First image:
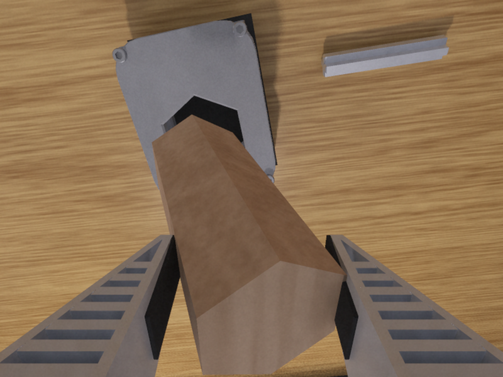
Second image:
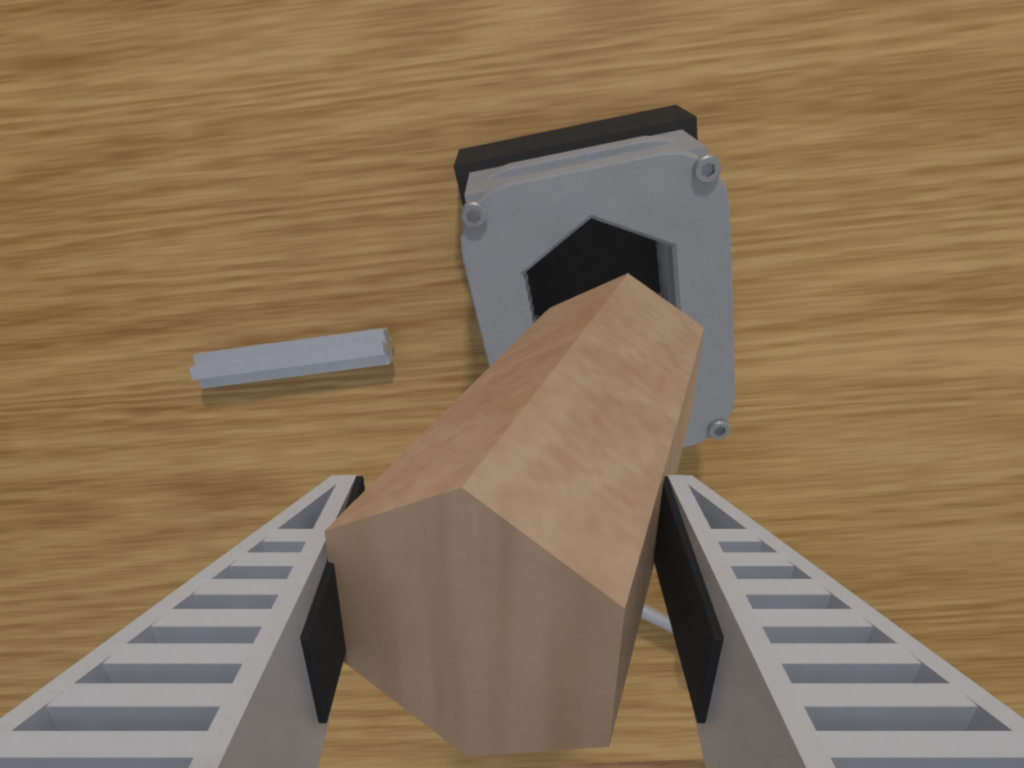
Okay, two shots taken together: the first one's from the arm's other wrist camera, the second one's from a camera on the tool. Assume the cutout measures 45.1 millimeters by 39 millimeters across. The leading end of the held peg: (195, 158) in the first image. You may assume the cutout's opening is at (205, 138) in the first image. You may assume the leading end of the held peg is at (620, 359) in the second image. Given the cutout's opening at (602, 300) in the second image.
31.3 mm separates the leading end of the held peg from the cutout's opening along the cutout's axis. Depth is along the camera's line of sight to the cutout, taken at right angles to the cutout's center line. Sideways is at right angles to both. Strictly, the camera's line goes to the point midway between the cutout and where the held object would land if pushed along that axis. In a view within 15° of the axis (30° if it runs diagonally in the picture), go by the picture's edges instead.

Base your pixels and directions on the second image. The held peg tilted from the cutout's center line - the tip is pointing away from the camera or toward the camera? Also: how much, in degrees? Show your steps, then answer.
Tip at (620, 359)
50 mm back along its center line: (559, 467)
If it were straight, that would be at (666, 502)
The difference has a component of 50.1 px toward the camera
At about 4.87 px/mm, that's 50.1 / 4.87 = 10.3 mm
Its back end leans asin(10.3 / 50) = 12° that way, so its tip points away from the camera
Final answer: Away, 12 degrees
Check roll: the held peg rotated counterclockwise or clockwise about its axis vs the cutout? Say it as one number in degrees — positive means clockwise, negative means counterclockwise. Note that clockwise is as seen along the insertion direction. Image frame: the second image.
11
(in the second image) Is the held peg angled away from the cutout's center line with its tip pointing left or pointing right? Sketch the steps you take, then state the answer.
Tip at (620, 359)
50 mm back along its center line: (559, 467)
If it were straight, that would be at (666, 502)
The difference has a component of 89.9 px left
At about 6.19 px/mm, that's 89.9 / 6.19 = 14.5 mm
Its back end leans asin(14.5 / 50) = 17° that way, so its tip points right
Final answer: Right
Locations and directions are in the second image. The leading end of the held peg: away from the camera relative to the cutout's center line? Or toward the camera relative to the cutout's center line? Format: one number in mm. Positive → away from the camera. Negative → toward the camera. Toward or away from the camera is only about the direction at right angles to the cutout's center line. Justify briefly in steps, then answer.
The second image: tip at (620, 359), cutout at (602, 300)
The first image: tip at (195, 158), cutout at (205, 138)
Let g be the gap along the axis, d the offset away from the second image's camera, and s the offset to the right in the second image
s ≈ -0.2 mm
In the second image it looks 13.8 mm out along the axis: 0.41 g + 0.91 d = 13.8
In the first image it looks 9.6 mm out along the axis: 0.34 g - 0.66 d + 0.67 s = 9.6
Solving: g = 31.0 mm, d = 1.2 mm
Final answer: 1.2
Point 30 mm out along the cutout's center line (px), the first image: (196, 159)
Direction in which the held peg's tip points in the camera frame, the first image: [-0.34, -0.50, 0.80]
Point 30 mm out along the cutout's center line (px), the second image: (618, 351)
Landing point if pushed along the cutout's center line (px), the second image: (602, 305)
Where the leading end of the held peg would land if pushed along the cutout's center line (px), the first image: (204, 136)
